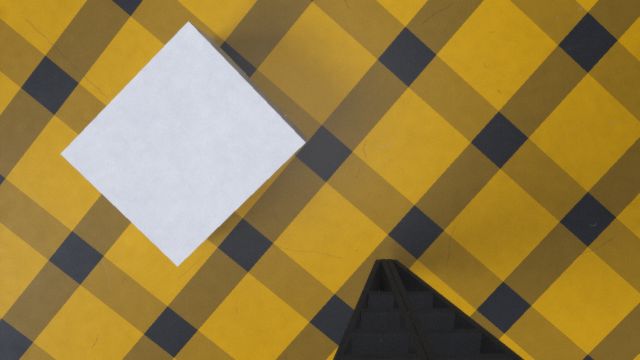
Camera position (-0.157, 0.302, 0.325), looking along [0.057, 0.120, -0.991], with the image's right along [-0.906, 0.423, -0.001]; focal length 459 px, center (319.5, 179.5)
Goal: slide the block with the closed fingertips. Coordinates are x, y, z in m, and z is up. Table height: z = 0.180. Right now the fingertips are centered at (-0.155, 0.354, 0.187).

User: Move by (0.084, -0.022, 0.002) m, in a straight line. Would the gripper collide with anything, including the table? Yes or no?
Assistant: No
